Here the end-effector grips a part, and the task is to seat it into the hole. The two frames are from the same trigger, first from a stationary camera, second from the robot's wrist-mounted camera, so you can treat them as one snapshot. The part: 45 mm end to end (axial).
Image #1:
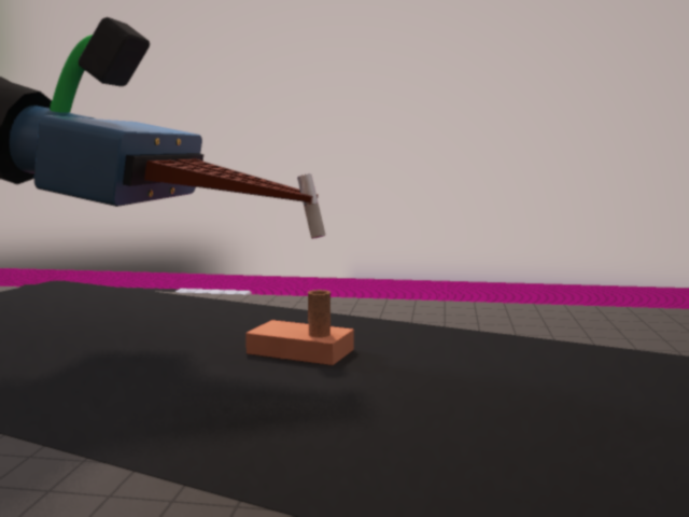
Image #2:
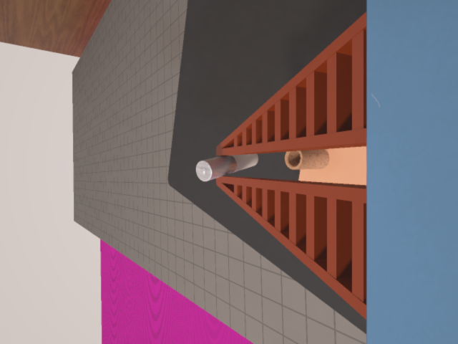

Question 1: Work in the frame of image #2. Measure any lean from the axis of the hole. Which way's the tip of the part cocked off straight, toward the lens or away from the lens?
Away
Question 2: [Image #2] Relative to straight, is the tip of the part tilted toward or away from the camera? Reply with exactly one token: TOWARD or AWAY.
AWAY
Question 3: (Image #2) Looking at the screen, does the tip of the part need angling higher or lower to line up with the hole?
Lower
